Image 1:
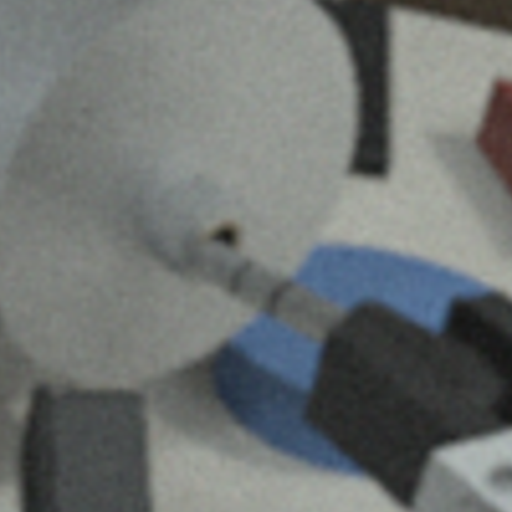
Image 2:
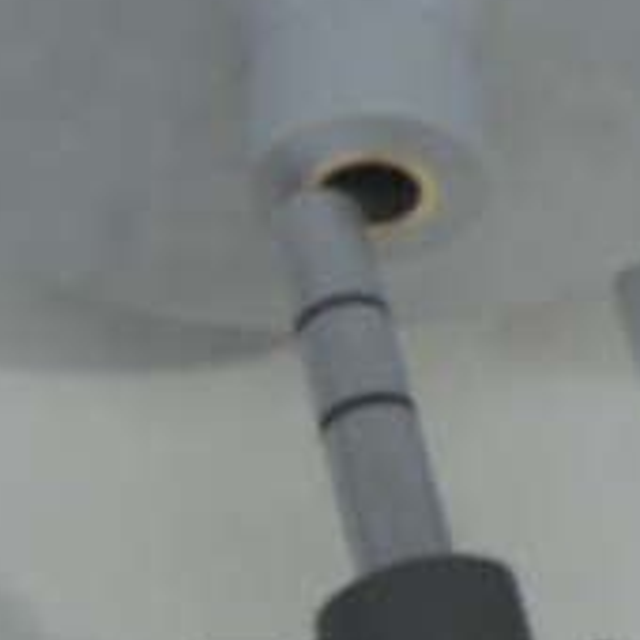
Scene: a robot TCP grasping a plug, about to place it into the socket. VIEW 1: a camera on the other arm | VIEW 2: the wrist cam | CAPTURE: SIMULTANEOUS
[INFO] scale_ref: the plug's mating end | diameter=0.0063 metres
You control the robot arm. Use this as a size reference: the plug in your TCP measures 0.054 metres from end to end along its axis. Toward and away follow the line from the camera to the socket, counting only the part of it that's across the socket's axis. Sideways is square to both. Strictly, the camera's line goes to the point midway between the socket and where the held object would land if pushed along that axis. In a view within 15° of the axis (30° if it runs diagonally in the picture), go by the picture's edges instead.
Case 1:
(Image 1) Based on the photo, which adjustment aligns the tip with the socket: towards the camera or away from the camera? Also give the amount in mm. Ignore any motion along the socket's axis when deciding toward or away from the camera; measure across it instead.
Away, 2.6 mm
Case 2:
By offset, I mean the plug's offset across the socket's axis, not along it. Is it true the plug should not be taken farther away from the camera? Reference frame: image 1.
No
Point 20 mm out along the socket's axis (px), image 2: (379, 459)
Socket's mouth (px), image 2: (368, 193)
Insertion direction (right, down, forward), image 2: [-0.05, -0.93, 0.35]
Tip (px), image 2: (312, 209)
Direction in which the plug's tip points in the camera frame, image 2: [-0.24, -0.91, 0.35]
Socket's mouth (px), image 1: (220, 245)
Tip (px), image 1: (202, 255)
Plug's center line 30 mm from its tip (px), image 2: (415, 606)
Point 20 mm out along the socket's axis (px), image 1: (299, 304)
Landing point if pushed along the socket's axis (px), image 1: (200, 253)
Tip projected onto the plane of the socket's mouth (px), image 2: (312, 202)
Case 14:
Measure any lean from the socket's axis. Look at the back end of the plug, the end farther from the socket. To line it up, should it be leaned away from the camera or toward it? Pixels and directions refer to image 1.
Toward it
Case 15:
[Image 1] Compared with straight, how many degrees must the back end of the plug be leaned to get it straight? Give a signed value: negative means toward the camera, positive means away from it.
-8°
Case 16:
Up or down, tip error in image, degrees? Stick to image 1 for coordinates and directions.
Down 7°
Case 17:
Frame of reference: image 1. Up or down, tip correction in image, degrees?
Up 7°
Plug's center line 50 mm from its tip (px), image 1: (467, 400)
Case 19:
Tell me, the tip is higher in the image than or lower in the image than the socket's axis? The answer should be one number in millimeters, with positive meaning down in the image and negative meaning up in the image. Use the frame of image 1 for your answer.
+2.9
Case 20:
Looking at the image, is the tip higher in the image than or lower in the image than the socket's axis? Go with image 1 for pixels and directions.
Lower
